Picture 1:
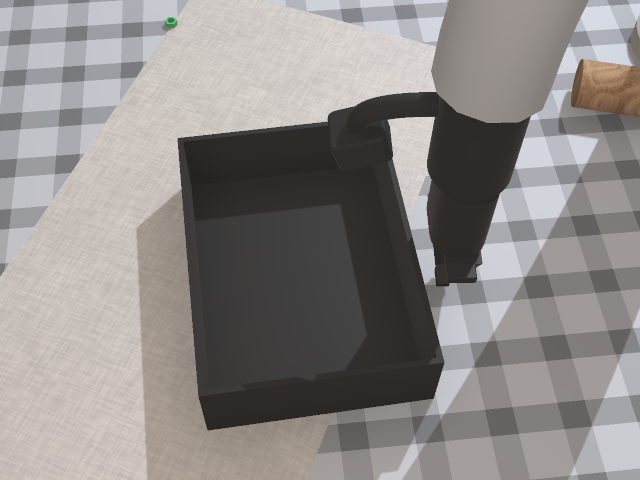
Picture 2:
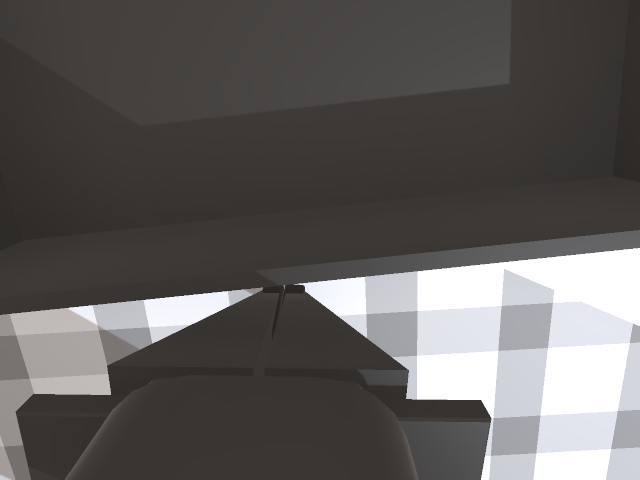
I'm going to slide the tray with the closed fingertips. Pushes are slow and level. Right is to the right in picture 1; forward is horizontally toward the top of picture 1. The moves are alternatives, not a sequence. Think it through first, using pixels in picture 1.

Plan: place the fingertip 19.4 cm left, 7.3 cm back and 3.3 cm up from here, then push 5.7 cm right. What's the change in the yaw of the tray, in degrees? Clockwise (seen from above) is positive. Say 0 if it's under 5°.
Center of mass: (300, 269)
Path: (159, 347) to (247, 347)
Looking along the push, its line passes 7.1 cm right of the center of mass.
Pushing on the right turns it counterclockwise.
Answer: -15

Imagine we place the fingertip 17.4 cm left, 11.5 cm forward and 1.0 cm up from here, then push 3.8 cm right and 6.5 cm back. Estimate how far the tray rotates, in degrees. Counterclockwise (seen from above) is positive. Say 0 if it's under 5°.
Center of mass: (300, 269)
Path: (212, 145) to (257, 212)
Looking along the push, its line passes 0.2 cm right of the center of mass.
That leaves almost no lever to turn it.
Answer: 0
